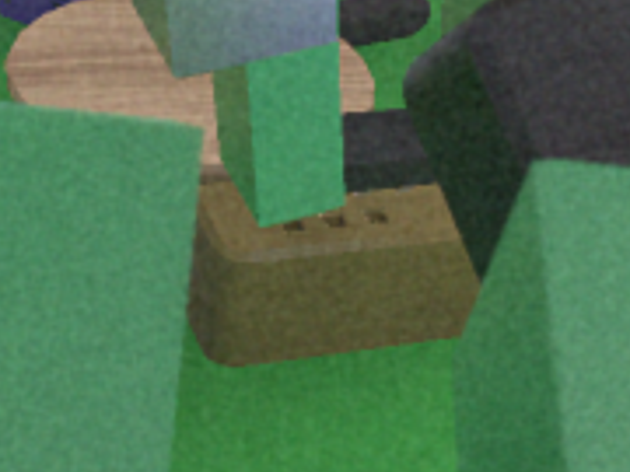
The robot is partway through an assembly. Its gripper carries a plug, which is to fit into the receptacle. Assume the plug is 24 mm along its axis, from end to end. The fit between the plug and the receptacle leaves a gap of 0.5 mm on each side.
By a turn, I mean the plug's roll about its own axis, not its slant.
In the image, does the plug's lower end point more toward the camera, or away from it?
away

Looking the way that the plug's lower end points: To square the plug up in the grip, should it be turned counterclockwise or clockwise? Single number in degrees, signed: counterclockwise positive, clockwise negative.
6
